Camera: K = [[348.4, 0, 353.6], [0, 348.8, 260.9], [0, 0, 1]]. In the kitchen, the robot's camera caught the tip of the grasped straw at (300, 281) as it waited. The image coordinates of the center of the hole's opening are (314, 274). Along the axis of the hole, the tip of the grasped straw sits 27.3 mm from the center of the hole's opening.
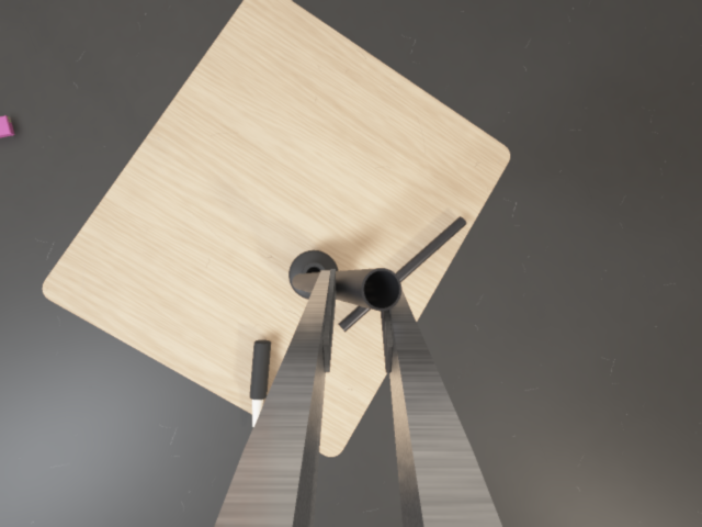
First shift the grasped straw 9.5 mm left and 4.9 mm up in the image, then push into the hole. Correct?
No. That move goes the wrong way. Tilt the grasped straw's back end 9° left, pivoting on its tip. Shift the grasped straw 9.5 mm right and 4.9 mm up in the image. Then push it straight in.
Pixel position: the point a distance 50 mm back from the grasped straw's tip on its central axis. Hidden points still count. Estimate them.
(312, 282)
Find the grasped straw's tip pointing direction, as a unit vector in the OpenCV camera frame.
[-0.28, 0.04, 0.96]
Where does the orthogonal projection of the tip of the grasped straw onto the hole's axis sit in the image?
(314, 274)
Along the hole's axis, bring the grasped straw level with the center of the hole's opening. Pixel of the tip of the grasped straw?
(301, 281)
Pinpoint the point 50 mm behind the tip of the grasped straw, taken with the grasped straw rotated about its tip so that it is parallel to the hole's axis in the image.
(296, 283)
